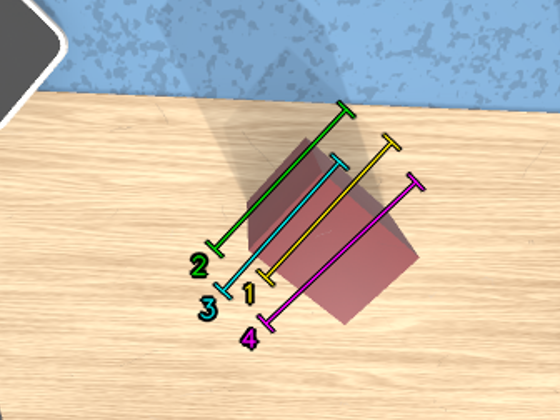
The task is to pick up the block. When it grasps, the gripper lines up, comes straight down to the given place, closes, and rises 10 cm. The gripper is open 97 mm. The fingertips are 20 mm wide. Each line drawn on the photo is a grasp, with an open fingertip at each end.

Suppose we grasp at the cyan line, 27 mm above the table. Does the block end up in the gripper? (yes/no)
yes
